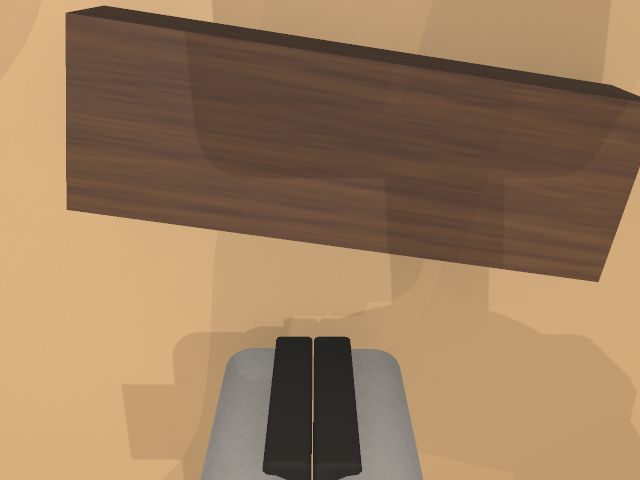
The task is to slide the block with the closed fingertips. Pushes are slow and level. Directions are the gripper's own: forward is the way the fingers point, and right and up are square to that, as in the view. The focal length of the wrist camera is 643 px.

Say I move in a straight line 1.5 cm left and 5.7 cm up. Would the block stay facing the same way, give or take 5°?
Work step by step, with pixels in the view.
The push goes from [313, 367] to [204, 18].
In the view, it goes mostly up.
The center of mass is at [352, 144].
The push's line passes left of the center of mass.
Pushing up, left of the center of mass, turns it clockwise.
Answer: No

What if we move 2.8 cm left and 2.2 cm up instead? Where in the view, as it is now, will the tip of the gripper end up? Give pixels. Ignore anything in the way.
[136, 249]

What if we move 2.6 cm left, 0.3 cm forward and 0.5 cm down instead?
[168, 378]
